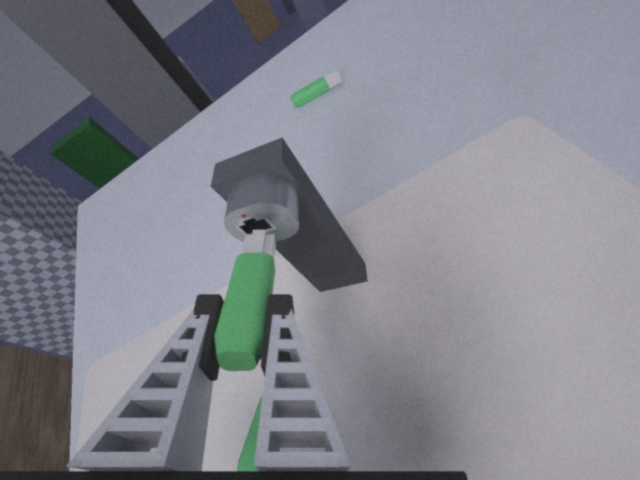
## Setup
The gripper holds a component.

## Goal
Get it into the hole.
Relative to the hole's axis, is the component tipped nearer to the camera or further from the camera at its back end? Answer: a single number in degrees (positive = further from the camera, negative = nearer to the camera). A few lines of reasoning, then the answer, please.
If it were straight, the component would be seen about 56° from end-on
It's seen about 39° from end-on
Its back end leans 56 - 39 = 17° nearer to the camera, so its tip points further from the camera
Final answer: -17
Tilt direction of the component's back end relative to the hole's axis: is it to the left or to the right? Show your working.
Tip at [260, 240]
50 mm back along its center line: [240, 344]
If it were straight, that would be at [252, 366]
The difference has a component of 13.3 px to the left
At about 3.27 px/mm, that's 13.3 / 3.27 = 4.1 mm
Its back end leans asin(4.1 / 50) = 5° that way, so its tip points to the right
Final answer: left
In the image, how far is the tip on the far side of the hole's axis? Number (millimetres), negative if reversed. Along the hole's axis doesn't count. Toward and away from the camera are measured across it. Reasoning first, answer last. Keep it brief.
Tip at [260, 240], hole at [255, 227]
Gap along the axis ≈ 5.6 mm
Pushed straight in, it lands at [261, 229]
Its miss has a component of 2.0 px further from the camera
Scale that way ≈ 1.39 px/mm
Offset = 2.0 / 1.39 = 1.4 mm
Final answer: +1.4
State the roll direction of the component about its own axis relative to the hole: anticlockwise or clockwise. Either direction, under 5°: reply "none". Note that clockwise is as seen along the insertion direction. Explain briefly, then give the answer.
Across its tip, its midline runs from [246, 240] to [275, 240]
Matched to the hole, that would run from [248, 245] to [273, 235]
So it's rolled about 24° clockwise
Final answer: clockwise
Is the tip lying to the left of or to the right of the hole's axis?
right
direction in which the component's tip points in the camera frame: [-0.01, -0.60, 0.80]
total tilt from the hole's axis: 18°
